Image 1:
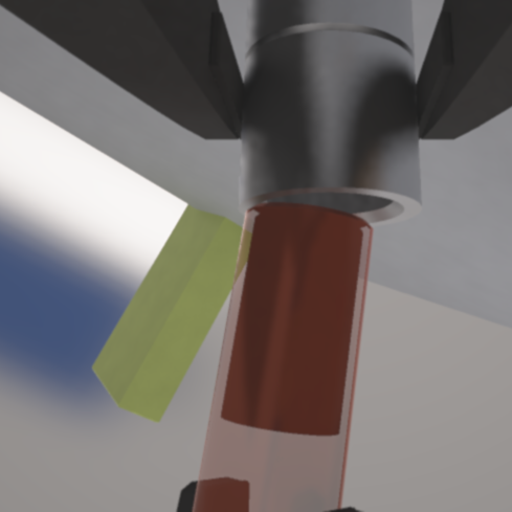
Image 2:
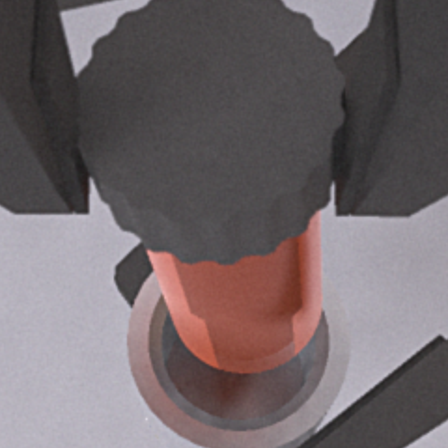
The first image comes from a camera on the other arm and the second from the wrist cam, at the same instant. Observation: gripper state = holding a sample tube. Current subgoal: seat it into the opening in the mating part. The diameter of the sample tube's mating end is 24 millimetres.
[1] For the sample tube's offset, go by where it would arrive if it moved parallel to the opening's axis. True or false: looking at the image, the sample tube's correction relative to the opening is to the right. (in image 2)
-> False

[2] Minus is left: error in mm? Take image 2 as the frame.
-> 1.2 mm

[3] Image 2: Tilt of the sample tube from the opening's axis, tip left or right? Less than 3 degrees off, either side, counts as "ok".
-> right

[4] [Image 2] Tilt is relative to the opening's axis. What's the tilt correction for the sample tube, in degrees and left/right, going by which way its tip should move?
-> 5.8° left

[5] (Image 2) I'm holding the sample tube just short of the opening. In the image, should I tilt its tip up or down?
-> Up

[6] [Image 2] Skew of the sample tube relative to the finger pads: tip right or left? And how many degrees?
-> right, 5.8 degrees

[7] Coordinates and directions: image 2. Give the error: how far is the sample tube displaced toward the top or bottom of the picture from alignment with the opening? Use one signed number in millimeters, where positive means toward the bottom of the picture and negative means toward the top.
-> -5.6 mm

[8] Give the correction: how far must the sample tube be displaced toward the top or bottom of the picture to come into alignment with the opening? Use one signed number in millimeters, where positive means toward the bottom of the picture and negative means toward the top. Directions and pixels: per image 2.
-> +5.6 mm
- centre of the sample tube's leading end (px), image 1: [310, 216]
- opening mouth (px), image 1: [330, 210]
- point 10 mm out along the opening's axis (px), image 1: [330, 262]
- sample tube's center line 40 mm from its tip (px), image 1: [276, 449]
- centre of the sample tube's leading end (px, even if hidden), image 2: [246, 301]
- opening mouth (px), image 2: [239, 339]
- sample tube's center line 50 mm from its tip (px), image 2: [219, 159]
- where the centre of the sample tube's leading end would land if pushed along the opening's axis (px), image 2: [246, 304]
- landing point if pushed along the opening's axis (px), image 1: [310, 205]
